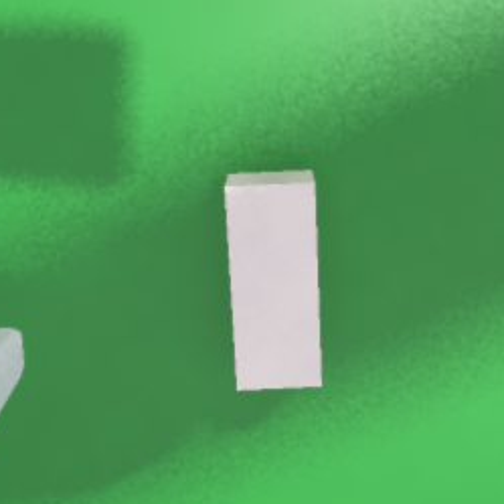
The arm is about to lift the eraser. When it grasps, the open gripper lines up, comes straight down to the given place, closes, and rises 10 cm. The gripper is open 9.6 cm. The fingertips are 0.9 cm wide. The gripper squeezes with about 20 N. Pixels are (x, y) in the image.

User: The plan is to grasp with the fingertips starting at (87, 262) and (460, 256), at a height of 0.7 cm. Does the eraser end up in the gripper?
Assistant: Yes
